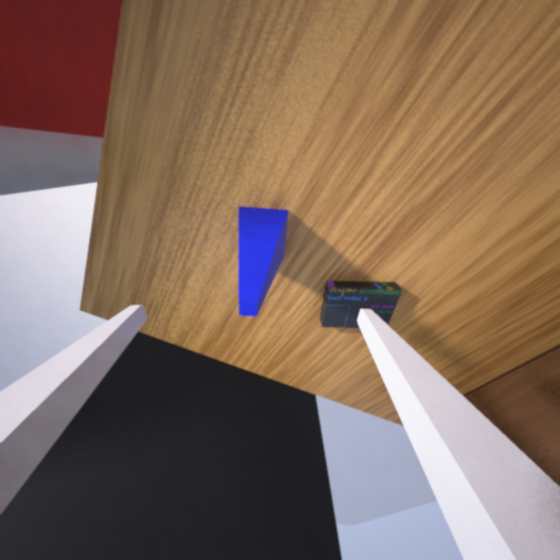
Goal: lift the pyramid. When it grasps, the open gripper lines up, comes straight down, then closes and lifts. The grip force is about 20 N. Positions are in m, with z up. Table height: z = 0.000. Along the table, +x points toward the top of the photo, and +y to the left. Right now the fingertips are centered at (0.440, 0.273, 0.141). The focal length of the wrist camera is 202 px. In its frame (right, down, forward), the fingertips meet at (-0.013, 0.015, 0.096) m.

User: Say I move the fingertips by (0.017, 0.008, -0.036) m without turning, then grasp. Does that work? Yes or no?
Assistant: No

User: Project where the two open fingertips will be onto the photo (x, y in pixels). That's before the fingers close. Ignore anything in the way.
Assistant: (156, 247) and (330, 251)
